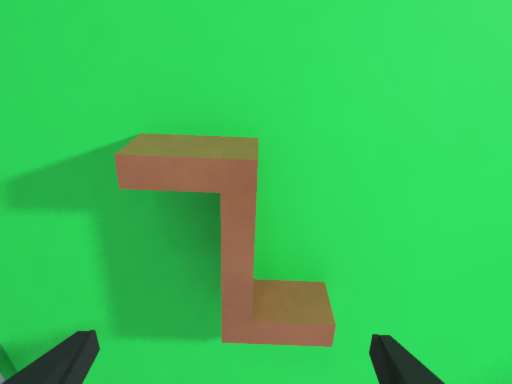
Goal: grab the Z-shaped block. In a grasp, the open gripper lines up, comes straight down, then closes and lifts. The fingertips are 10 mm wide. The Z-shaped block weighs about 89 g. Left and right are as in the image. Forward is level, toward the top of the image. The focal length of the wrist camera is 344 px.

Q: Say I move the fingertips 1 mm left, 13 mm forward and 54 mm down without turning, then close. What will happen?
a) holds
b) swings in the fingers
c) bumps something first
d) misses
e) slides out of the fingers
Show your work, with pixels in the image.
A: Open fingertips: [138, 237] and [342, 239]
Their height above the table: 14 mm
Way in: clear.
The fingers overlap it by 20 mm from their tips.
Width at the pads: 15 mm
Once gripped, the pads press on it head-on.
Weight: about 89 g
Center of mass: [239, 243], 1 mm horizontally from the middle of where it's gripped
The pads can hold that.
Answer: a

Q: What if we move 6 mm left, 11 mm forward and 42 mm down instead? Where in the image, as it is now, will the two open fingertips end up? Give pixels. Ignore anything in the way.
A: [118, 254] and [335, 256]
